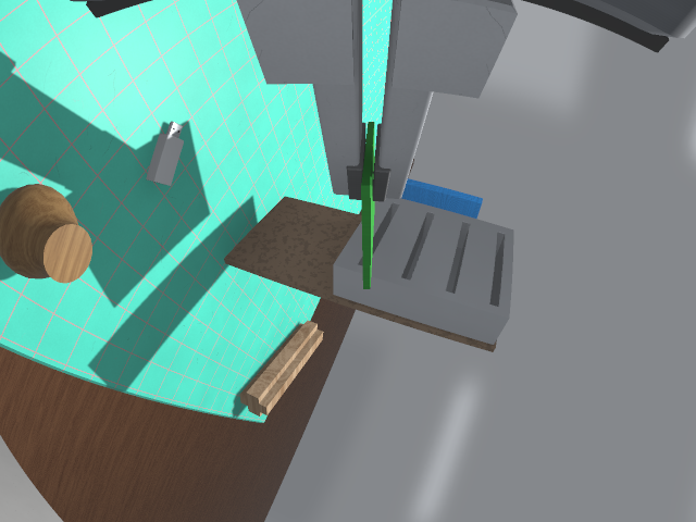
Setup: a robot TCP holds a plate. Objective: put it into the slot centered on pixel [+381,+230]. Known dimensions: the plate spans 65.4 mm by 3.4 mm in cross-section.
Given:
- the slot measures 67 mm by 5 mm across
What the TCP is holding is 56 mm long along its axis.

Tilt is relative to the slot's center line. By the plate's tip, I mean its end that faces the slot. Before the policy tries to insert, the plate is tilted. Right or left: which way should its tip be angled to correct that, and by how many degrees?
Left, 3.7 degrees

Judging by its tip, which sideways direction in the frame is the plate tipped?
Right

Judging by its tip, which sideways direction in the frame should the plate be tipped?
Left

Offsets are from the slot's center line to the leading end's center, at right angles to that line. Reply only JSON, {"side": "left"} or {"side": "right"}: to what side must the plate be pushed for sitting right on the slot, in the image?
{"side": "right"}

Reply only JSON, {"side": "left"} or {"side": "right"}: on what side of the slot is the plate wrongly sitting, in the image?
{"side": "left"}

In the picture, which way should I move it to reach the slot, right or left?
right

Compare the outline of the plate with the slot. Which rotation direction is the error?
Counterclockwise

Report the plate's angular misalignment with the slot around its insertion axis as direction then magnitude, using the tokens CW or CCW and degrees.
CCW 17.4

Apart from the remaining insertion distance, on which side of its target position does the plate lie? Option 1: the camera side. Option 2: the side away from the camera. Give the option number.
1

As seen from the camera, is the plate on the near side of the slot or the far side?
near

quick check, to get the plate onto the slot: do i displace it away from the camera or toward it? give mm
away from the camera, 26.6 mm
